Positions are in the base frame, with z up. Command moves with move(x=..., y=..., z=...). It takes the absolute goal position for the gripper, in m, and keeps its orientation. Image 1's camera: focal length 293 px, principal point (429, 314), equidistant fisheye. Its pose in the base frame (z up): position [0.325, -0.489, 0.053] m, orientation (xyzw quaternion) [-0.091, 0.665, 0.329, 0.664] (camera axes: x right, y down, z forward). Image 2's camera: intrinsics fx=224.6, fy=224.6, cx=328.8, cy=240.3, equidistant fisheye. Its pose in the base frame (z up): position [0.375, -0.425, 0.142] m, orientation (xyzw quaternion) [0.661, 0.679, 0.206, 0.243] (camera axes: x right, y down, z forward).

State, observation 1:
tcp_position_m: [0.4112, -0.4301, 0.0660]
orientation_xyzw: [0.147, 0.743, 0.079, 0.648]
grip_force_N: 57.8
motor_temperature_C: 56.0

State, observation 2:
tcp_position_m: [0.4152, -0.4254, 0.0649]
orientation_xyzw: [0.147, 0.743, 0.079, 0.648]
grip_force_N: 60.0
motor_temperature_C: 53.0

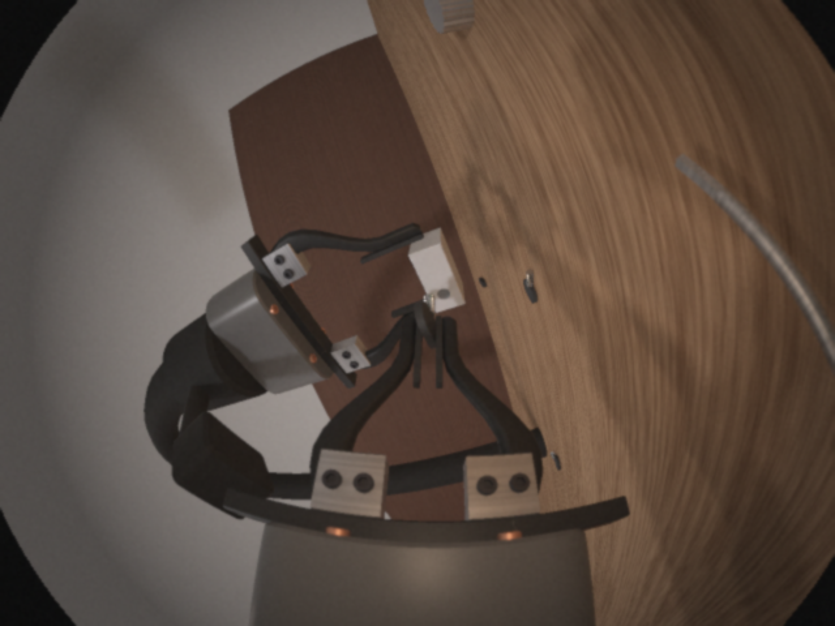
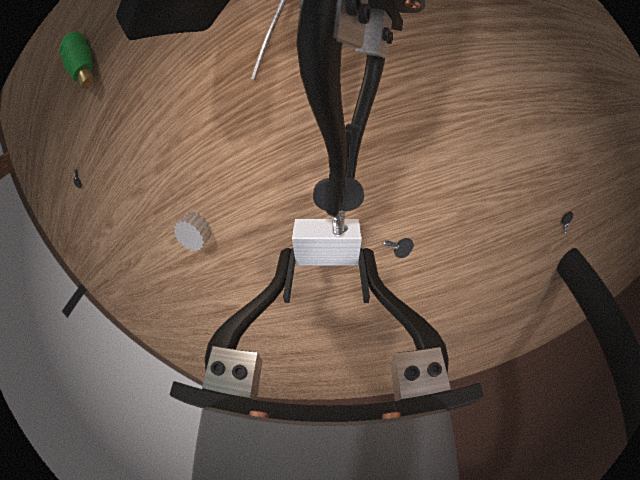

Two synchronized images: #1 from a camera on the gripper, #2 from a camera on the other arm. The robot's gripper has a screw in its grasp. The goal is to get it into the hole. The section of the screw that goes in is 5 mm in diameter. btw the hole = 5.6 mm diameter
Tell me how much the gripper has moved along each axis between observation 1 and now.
[0.0040, 0.0047, -0.0011]
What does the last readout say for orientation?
[0.147, 0.743, 0.079, 0.648]
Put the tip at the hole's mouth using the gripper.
move(x=0.4171, y=-0.4237, z=0.0588)
